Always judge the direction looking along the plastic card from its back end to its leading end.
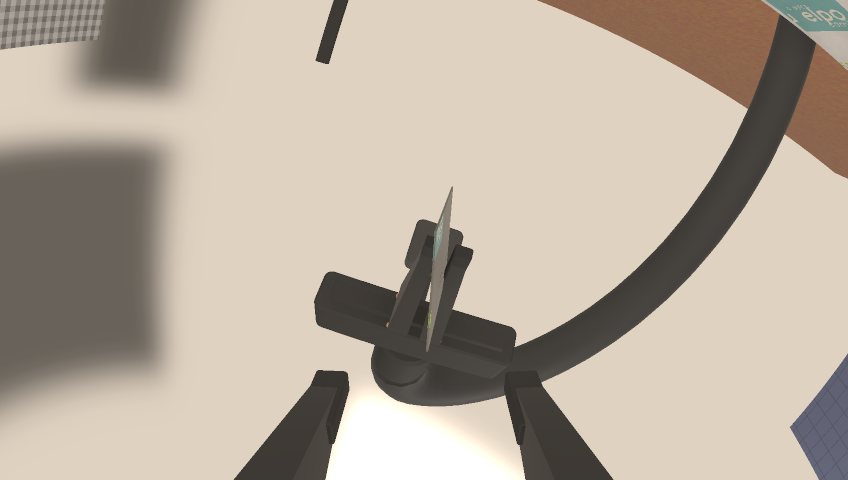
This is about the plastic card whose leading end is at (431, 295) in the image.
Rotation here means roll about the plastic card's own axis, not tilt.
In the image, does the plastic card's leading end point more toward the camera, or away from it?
toward

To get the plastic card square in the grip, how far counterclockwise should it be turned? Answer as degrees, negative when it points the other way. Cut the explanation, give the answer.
13.4
